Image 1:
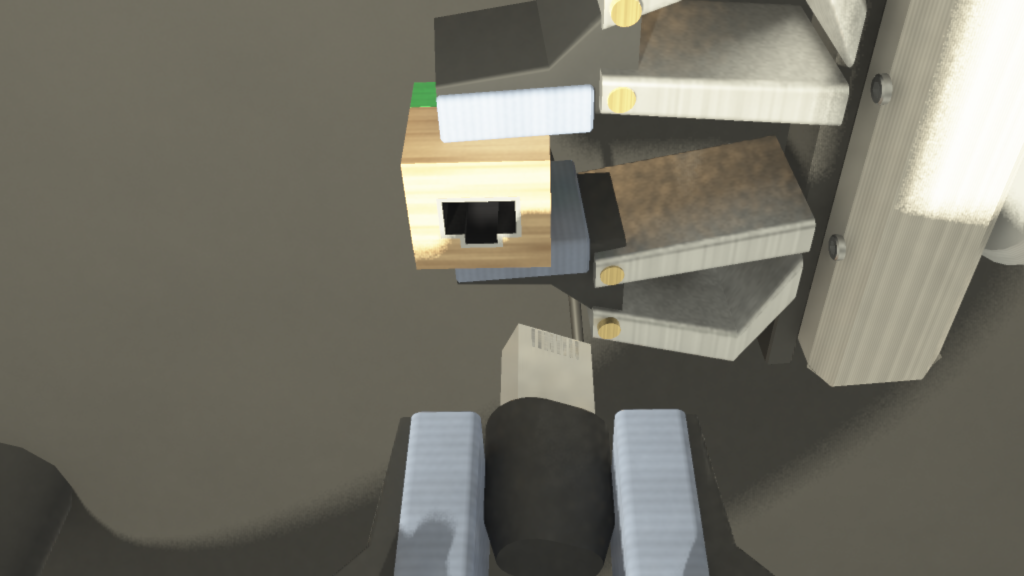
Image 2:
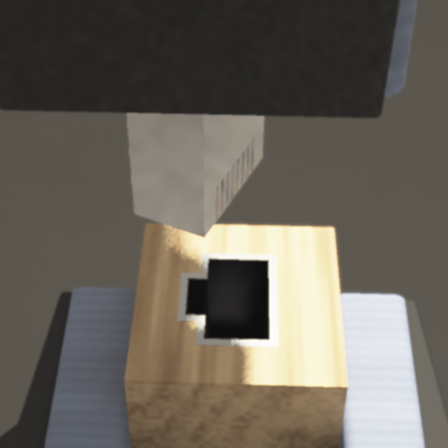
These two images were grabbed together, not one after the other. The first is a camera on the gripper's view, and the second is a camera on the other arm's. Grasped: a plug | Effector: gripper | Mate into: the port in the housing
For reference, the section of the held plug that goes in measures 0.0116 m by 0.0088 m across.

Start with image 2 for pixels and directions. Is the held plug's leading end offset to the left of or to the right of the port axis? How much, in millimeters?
left, 3.7 mm
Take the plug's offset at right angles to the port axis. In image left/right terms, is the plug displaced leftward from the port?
Yes
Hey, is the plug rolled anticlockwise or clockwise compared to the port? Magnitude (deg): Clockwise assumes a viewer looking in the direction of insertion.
clockwise, 24°
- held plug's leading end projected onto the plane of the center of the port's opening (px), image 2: (203, 374)
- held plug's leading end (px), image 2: (200, 186)
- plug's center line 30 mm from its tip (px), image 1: (549, 523)
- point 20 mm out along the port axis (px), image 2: (240, 161)
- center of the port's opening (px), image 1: (479, 217)
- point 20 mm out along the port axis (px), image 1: (474, 303)
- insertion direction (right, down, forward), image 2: [0.00, 0.78, 0.63]
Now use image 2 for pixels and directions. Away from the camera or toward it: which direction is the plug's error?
Toward the camera.
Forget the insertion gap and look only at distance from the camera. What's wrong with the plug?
Too close to the camera.
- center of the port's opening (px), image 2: (237, 297)
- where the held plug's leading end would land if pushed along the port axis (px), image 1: (544, 232)
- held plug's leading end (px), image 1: (546, 346)
